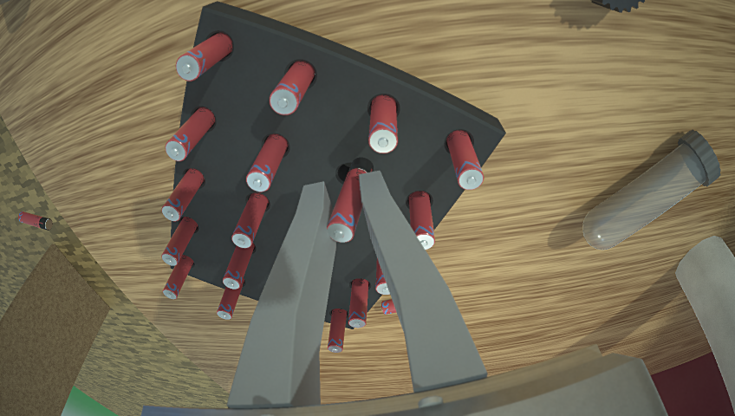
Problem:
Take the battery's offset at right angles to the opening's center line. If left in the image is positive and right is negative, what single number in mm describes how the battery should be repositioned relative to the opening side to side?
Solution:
+5.4 mm

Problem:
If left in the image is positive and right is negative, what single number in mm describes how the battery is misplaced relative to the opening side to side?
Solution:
-5.4 mm

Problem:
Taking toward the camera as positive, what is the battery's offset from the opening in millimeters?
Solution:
7.9 mm

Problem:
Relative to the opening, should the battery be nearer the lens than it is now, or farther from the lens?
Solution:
Farther

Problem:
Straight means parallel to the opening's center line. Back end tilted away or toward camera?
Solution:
away

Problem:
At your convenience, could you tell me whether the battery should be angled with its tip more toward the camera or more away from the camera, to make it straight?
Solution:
Away

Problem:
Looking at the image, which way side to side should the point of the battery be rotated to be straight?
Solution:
Left

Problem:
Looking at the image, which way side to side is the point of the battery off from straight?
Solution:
Right
